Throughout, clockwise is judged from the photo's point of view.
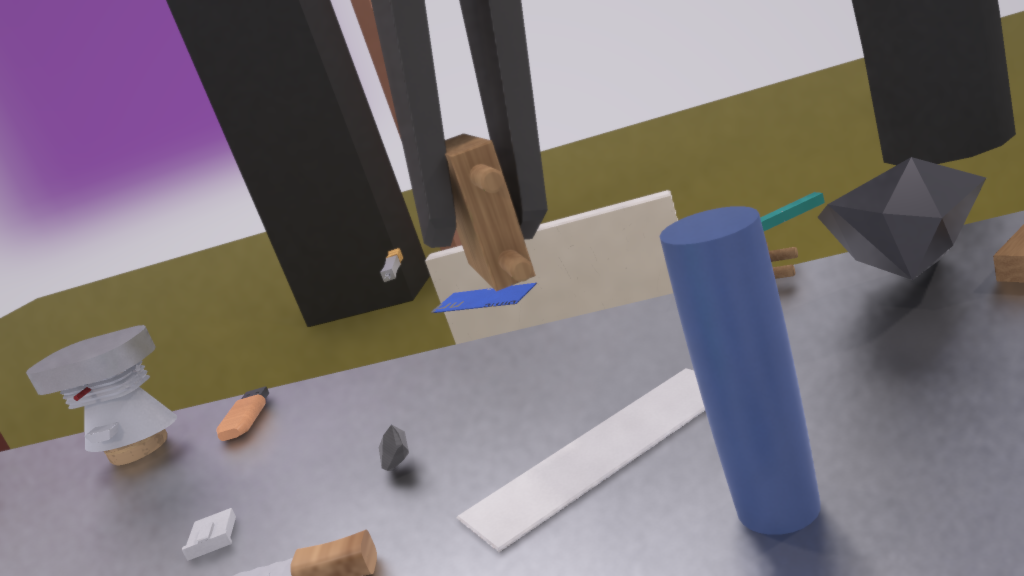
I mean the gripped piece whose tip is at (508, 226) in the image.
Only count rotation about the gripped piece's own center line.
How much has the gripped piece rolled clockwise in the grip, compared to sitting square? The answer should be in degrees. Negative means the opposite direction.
-16.0
